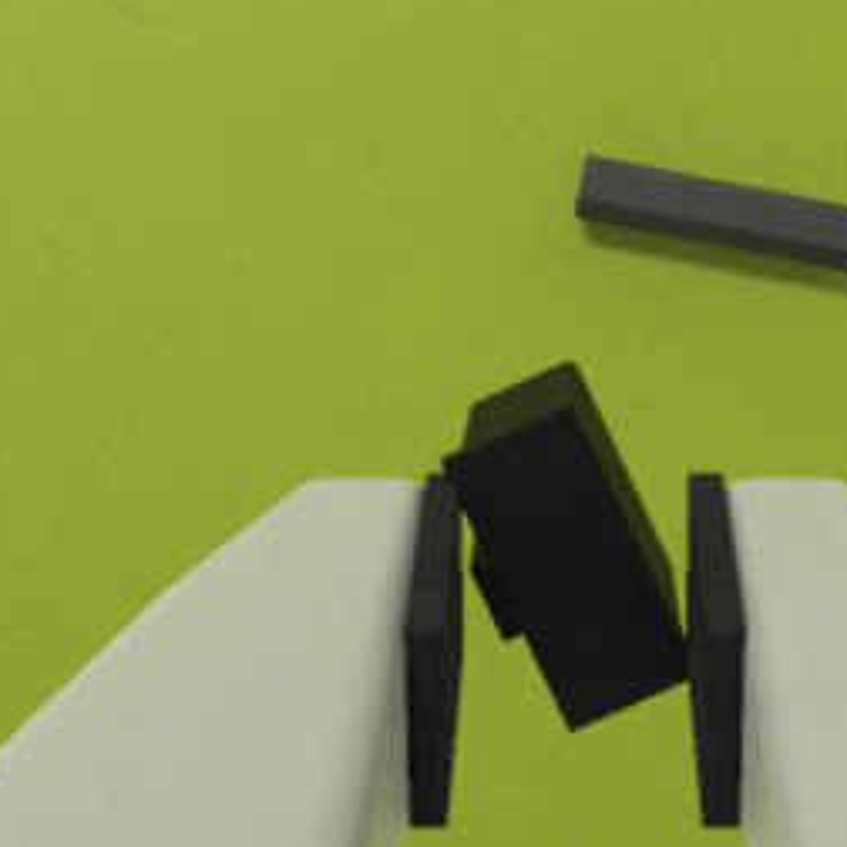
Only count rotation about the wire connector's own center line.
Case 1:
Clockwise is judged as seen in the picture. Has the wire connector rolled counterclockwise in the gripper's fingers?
yes
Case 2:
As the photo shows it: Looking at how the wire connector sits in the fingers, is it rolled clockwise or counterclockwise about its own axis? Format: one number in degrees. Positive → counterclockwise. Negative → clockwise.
+25
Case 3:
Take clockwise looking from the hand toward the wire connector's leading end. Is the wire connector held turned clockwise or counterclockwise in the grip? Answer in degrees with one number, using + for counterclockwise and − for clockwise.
+25
